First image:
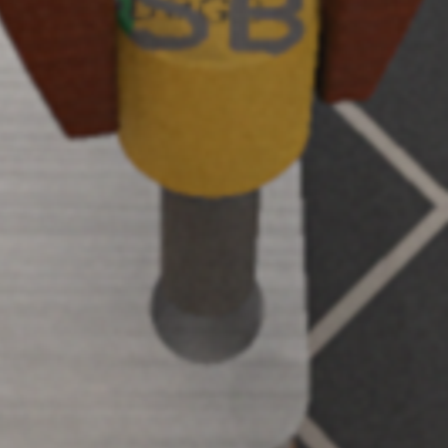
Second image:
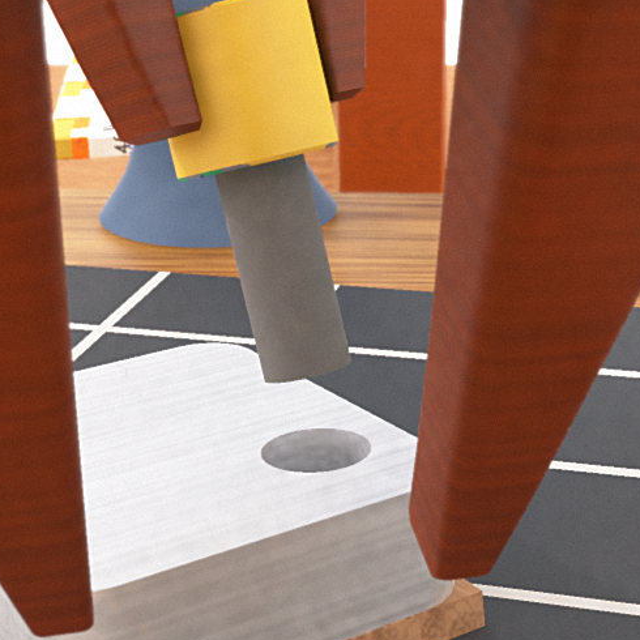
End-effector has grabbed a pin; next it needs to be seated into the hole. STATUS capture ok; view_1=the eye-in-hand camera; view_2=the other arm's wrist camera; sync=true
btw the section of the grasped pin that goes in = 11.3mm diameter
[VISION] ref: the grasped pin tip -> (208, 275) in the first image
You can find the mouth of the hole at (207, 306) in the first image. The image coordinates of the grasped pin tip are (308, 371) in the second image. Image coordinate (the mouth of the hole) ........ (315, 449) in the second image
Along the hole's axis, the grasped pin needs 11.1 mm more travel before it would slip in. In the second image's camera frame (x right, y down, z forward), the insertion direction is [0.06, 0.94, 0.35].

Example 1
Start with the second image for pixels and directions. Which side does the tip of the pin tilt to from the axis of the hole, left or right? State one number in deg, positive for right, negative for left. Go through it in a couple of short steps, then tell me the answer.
Tip at (308, 371)
30 mm back along its center line: (252, 136)
If it were straight, that would be at (292, 134)
The difference has a component of 41.2 px left
At about 8.28 px/mm, that's 41.2 / 8.28 = 5.0 mm
Its back end leans asin(5.0 / 30) = 10° that way, so its tip points right
Final answer: 10
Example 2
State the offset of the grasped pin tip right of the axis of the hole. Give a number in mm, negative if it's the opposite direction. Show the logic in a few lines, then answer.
Tip at (308, 371), hole at (315, 449)
Gap along the axis ≈ 11.1 mm
Pushed straight in, it lands at (313, 451)
Its miss has a component of 2.9 px left
Scale that way ≈ 7.74 px/mm
Offset = 2.9 / 7.74 = 0.4 mm
Final answer: -0.4
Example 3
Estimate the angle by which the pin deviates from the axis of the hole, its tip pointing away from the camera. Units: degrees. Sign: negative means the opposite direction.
-11
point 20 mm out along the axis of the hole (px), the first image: (219, 242)
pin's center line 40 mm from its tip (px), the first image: (214, 30)
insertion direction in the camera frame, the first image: [-0.10, 0.61, 0.79]
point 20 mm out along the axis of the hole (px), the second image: (306, 302)
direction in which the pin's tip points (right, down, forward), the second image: [0.23, 0.96, 0.16]
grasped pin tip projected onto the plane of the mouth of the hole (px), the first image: (202, 309)
